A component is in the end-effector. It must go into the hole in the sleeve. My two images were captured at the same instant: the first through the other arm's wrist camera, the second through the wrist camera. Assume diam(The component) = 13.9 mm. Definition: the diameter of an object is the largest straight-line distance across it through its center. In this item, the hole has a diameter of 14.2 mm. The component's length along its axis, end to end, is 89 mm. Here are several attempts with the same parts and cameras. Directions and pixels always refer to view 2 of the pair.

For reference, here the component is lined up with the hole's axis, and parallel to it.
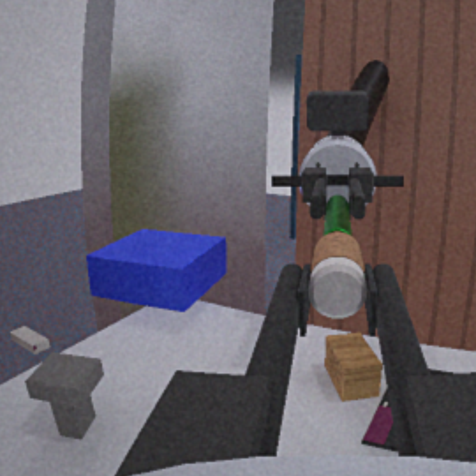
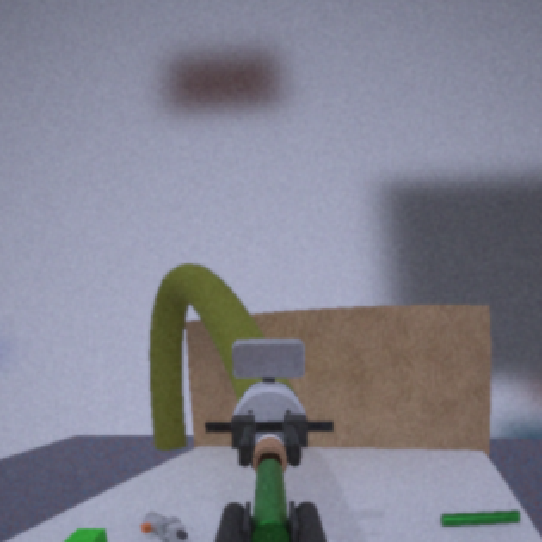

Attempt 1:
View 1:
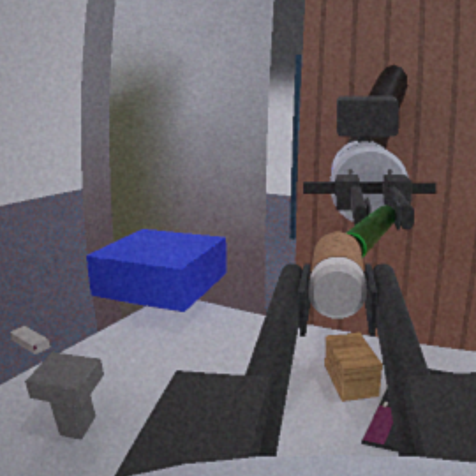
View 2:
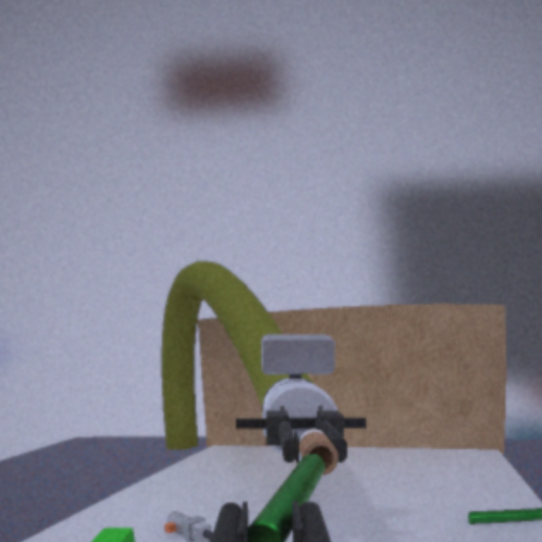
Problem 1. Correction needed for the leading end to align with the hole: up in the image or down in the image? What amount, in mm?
1.1 mm up
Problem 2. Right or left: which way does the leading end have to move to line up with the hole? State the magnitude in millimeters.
5.9 mm right
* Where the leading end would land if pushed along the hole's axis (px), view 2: (310, 460)

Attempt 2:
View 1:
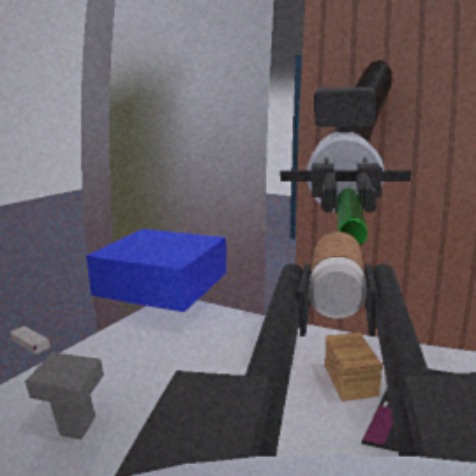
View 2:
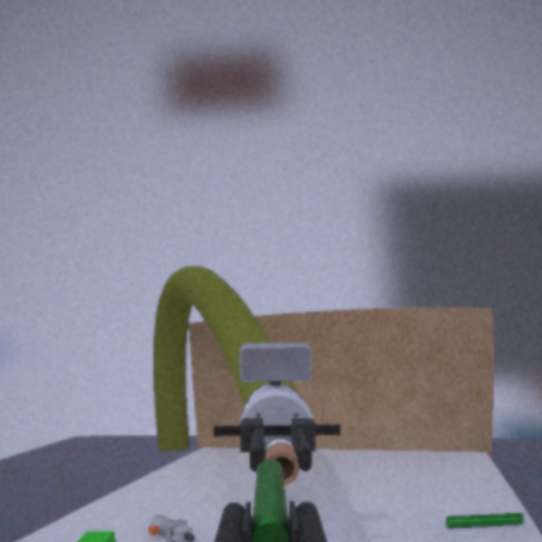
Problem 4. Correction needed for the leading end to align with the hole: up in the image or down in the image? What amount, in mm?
3.7 mm down
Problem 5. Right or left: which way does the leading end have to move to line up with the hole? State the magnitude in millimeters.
7.1 mm right
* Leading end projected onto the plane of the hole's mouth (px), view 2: (269, 462)

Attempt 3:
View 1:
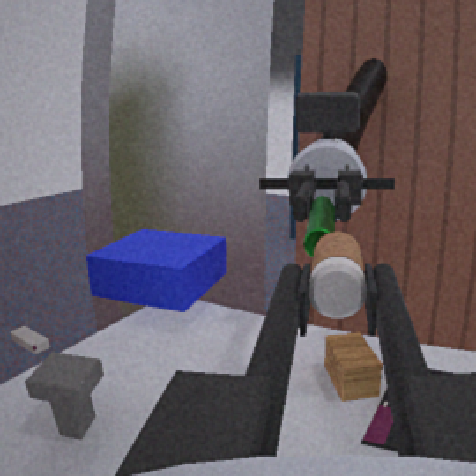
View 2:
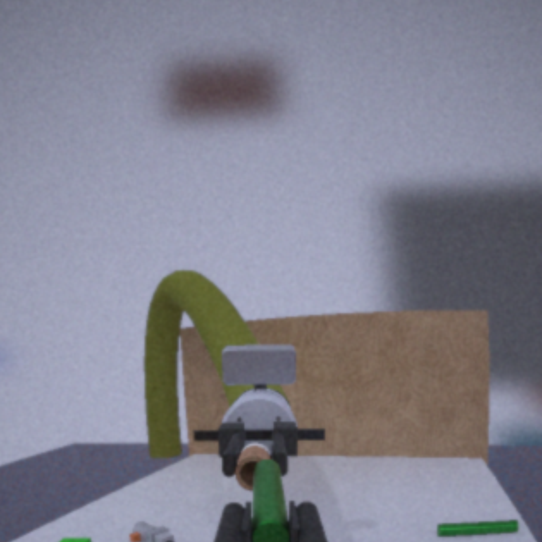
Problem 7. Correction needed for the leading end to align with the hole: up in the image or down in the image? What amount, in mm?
2.9 mm down
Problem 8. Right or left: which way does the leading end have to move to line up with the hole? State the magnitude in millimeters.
7.7 mm left
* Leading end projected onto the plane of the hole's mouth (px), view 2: (267, 468)

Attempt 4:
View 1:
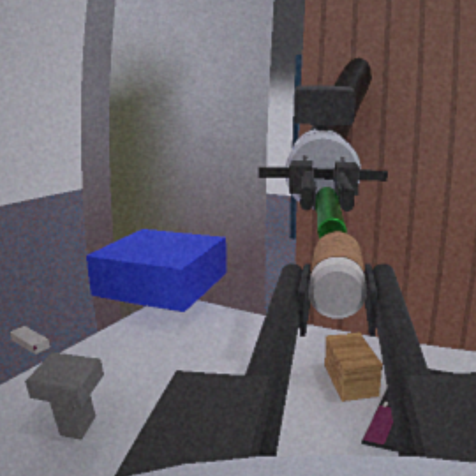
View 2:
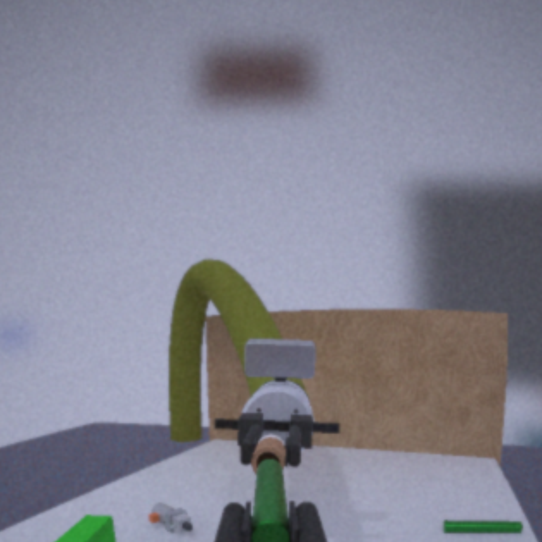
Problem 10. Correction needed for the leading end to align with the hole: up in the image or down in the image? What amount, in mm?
2.5 mm down
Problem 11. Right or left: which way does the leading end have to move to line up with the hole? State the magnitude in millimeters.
2.6 mm left
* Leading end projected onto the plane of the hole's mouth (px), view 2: (272, 459)

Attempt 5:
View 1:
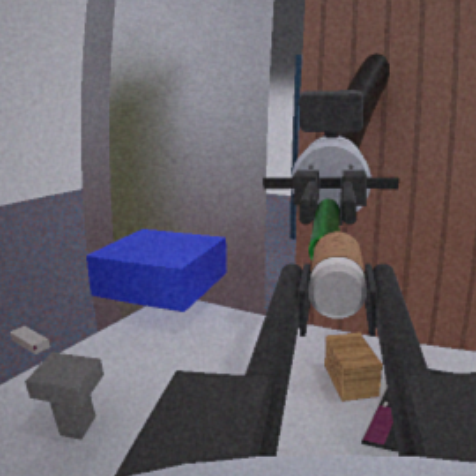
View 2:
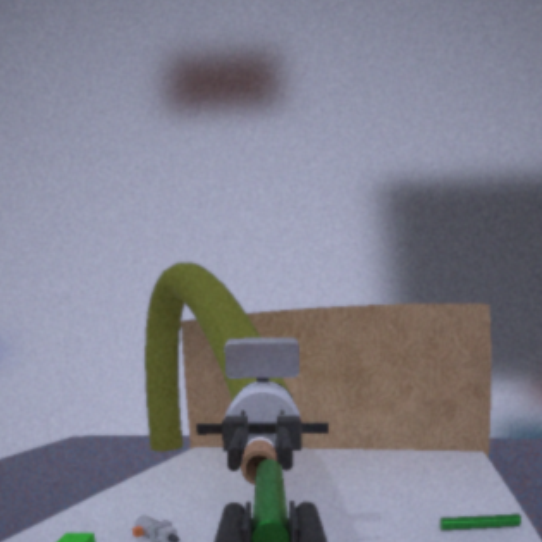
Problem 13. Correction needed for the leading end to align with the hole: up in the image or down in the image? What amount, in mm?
0.4 mm up
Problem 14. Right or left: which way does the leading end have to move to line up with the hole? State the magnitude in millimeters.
5.7 mm left
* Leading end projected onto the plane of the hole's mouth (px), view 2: (269, 469)
